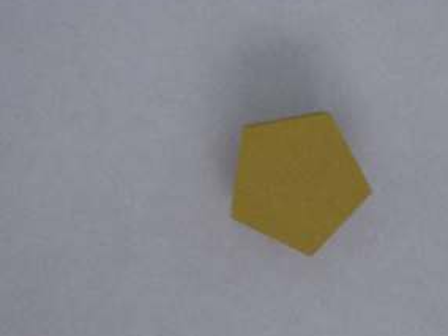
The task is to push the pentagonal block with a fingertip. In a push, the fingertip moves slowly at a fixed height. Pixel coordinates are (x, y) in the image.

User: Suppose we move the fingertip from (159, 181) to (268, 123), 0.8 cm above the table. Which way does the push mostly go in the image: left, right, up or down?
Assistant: right

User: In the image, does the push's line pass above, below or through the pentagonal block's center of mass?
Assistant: Above it

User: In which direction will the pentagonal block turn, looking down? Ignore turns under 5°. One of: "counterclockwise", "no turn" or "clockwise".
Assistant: clockwise
